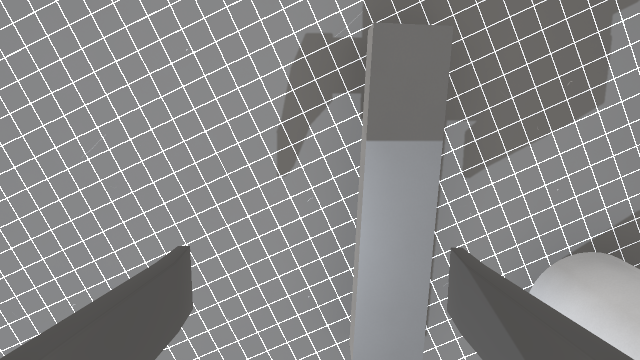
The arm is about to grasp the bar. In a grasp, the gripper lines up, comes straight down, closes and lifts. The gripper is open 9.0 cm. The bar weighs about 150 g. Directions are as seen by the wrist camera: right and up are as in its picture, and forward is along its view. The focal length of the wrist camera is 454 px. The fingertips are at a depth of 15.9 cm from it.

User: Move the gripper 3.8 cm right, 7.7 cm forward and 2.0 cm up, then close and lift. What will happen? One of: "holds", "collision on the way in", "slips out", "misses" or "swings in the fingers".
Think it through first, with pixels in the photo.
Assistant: Open fingertips: [307, 208] and [480, 209]
Their height above the table: 1.8 cm
Way in: clear.
The fingers overlap it by 0.8 cm from their tips.
Width at the pads: 3.7 cm
Once gripped, the pads press on it head-on.
Weight: about 150 g
Center of mass: [395, 202], 0.2 cm horizontally from the middle of where it's gripped
The pads can hold that.
Answer: holds
